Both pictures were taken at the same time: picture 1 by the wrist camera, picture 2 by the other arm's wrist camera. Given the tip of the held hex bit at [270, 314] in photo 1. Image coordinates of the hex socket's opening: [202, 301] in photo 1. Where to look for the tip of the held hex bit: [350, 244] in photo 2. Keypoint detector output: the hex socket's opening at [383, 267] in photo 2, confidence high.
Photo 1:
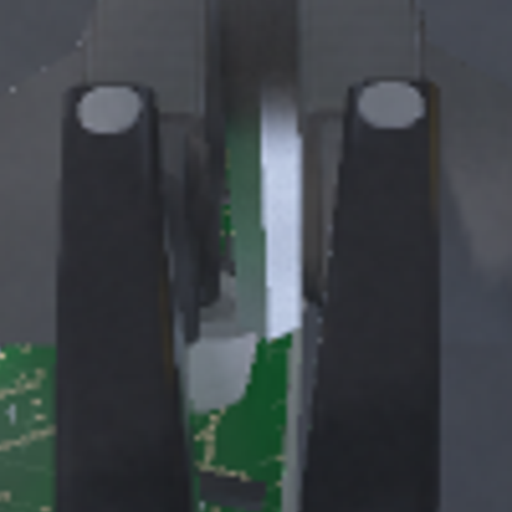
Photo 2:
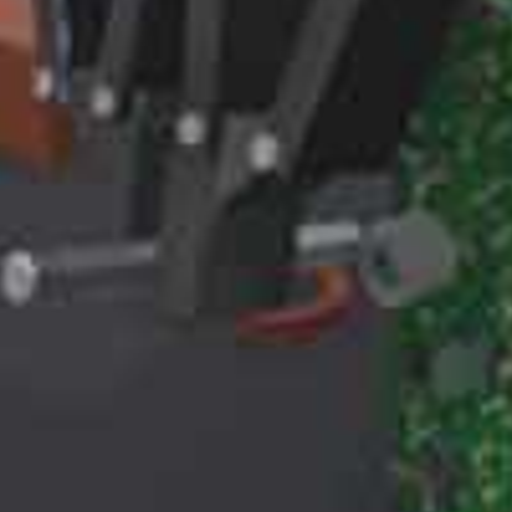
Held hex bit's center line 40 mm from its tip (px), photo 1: [259, 53]
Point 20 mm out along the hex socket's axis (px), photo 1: [235, 157]
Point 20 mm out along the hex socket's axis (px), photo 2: [290, 301]
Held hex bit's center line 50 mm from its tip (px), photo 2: [150, 266]
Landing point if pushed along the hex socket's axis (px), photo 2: [356, 242]
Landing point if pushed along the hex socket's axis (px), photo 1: [267, 324]
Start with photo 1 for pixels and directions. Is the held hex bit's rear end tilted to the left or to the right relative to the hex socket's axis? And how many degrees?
Left, 10.9 degrees
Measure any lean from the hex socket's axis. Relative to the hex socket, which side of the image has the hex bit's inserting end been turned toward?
Right
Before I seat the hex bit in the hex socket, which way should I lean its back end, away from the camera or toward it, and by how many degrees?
Away from the camera, by 18.8 degrees.
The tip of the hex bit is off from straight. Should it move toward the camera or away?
toward
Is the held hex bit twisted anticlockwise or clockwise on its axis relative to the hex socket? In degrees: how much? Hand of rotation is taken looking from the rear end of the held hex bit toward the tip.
Unclear from this view: probably between 13.0 degrees clockwise and 18.0 degrees anticlockwise. I'd look again from closer, or from another side.
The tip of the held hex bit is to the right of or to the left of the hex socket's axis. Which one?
Right
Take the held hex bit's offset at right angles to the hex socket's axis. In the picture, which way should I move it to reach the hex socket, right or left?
left
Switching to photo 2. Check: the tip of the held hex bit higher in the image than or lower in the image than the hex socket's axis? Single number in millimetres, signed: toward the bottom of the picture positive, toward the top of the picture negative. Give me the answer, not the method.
-6
